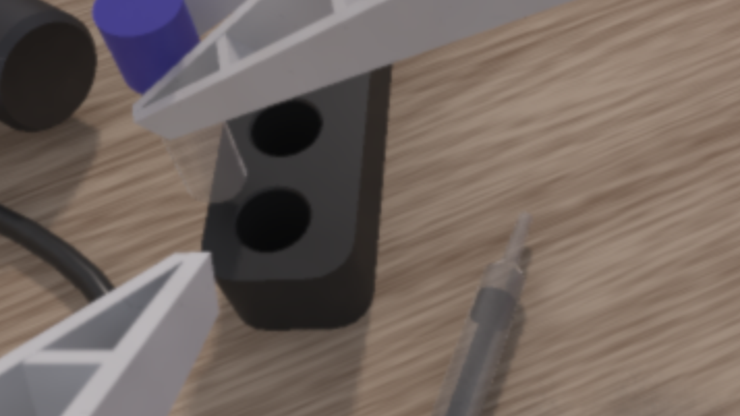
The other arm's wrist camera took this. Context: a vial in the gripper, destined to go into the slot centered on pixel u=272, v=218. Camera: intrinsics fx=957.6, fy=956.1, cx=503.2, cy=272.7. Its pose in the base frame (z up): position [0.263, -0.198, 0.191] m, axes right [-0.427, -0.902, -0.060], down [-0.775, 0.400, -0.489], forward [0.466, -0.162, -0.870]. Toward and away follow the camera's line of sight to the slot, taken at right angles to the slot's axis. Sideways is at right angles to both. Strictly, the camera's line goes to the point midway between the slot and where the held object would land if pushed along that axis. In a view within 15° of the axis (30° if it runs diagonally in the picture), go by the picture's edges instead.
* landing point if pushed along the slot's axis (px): (226, 198)

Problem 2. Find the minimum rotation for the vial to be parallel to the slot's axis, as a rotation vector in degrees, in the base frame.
[-3, -2, 0]
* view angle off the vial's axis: 41°

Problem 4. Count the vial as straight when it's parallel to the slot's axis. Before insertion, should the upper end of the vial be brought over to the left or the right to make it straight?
left

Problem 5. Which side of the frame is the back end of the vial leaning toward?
Right

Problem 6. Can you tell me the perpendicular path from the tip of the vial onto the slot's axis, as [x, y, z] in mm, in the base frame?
[-9.7, -7.1, 0.0]
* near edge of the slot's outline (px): (286, 246)
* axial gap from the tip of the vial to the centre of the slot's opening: 6.1 mm
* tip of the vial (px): (217, 181)

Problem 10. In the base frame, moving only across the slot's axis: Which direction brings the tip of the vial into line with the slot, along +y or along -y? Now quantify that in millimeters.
-y, 7.1 mm

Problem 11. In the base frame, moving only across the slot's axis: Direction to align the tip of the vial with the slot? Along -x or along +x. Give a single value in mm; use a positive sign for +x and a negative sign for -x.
-9.7
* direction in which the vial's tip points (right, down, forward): [0.03, 0.53, 0.85]

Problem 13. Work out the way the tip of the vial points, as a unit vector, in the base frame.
[-0.03, 0.05, -1.00]
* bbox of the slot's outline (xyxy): [234, 188, 309, 251]
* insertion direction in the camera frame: [0.06, 0.49, 0.87]

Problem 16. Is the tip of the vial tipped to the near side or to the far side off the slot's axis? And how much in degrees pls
near side, 1°

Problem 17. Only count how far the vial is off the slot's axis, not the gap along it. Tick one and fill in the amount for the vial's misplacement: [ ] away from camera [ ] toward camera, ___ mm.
Away from camera, 10.2 mm
